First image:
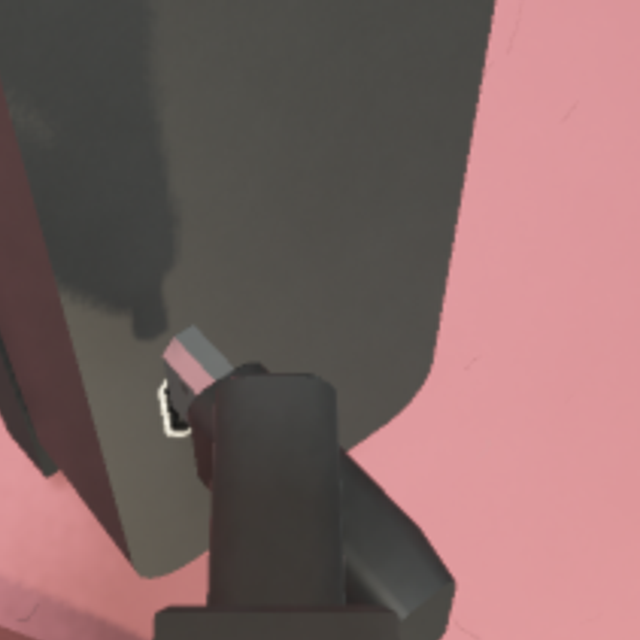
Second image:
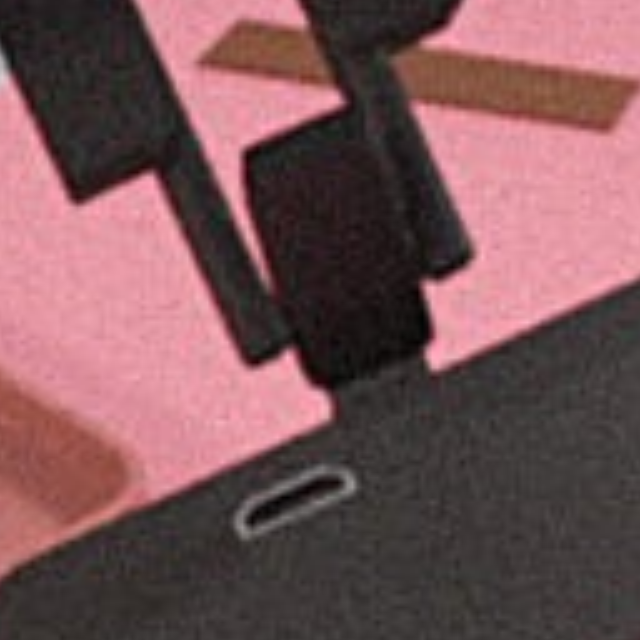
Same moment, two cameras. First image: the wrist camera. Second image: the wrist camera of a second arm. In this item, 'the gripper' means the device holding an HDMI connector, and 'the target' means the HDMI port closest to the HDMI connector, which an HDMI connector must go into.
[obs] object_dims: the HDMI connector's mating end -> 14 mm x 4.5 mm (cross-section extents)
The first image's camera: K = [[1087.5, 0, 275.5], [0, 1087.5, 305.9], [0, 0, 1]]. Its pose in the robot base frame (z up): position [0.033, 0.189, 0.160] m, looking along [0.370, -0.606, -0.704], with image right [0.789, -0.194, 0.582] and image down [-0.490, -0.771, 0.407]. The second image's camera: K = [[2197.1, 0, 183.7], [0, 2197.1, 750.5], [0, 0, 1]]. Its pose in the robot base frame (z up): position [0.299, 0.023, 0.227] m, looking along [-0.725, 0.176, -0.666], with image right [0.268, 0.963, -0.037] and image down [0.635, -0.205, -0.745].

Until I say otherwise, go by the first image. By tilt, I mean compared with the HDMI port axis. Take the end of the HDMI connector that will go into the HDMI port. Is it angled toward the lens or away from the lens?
Away from the lens
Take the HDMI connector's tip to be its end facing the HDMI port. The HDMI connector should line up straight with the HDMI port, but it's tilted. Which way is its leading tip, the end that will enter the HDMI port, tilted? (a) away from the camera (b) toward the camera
a
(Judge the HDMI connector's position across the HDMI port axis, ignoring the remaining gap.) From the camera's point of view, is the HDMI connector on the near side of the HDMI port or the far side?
The near side.
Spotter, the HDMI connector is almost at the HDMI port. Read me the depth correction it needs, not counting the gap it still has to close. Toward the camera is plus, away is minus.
-15.8 mm
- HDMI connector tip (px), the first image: [181, 370]
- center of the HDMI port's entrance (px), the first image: [183, 400]
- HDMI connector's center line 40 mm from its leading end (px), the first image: [412, 625]
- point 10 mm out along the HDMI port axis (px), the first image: [228, 451]
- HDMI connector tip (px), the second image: [383, 406]
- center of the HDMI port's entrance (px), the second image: [292, 499]
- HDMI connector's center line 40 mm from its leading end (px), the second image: [306, 147]
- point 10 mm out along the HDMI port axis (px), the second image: [270, 443]
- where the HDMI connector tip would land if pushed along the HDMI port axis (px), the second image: [394, 438]
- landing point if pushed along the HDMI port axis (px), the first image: [154, 339]
